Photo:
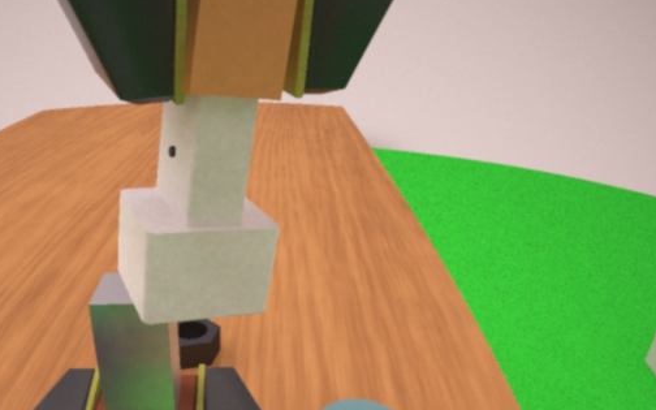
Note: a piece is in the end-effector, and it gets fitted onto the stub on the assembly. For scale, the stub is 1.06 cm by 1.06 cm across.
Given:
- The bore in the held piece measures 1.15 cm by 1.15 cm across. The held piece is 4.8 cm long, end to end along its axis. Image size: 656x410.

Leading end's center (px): [188, 289]
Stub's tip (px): [133, 286]
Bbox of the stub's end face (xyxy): [88, 271, 174, 304]
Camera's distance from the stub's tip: 7.8 cm
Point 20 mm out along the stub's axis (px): [122, 145]
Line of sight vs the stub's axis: 66°
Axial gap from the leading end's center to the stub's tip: 3.9 mm
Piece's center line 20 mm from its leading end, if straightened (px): [183, 122]
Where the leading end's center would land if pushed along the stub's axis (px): [189, 318]
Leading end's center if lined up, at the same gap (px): [131, 260]
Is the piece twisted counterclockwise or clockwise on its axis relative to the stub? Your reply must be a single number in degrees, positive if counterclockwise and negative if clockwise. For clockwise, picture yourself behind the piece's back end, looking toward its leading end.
22
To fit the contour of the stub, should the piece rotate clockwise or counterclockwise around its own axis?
Clockwise
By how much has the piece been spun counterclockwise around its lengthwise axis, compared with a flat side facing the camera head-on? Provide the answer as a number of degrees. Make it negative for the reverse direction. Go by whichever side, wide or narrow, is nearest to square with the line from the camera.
20
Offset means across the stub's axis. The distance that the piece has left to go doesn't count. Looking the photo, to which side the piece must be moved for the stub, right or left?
Left
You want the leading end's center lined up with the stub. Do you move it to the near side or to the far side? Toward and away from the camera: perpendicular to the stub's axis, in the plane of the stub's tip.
Far side
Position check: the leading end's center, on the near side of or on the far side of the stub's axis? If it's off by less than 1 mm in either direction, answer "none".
Near side
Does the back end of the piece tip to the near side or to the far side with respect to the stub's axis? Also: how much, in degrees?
3° to the near side
